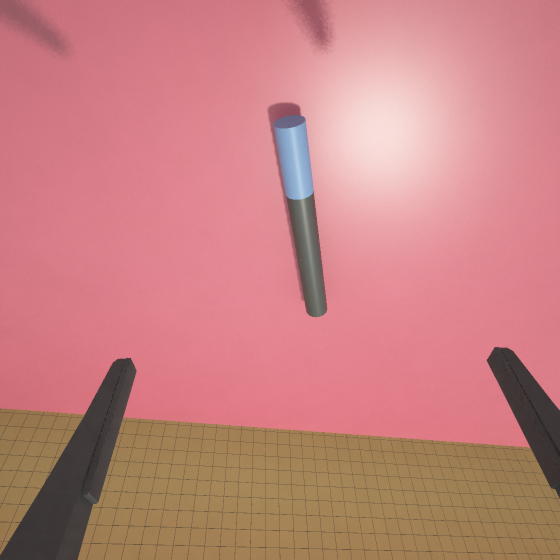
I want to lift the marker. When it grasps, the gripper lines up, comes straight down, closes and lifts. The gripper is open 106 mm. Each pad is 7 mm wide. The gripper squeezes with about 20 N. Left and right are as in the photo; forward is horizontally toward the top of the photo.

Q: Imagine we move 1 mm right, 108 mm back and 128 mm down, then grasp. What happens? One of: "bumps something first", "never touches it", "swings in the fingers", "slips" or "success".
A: success

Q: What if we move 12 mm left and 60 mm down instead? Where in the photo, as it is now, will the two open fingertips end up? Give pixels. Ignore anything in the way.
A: [141, 240] and [398, 234]

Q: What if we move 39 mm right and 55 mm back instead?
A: [269, 442] and [535, 434]

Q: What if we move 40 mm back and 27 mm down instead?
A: [175, 365] and [427, 357]

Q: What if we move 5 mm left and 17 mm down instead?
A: [132, 319] and [452, 310]

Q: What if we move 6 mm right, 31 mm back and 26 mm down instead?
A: [185, 354] and [447, 346]

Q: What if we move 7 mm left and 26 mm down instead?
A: [132, 300] and [436, 291]

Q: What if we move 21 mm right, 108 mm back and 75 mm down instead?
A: [242, 362] and [409, 357]

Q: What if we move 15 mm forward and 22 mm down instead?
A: [139, 276] and [477, 267]
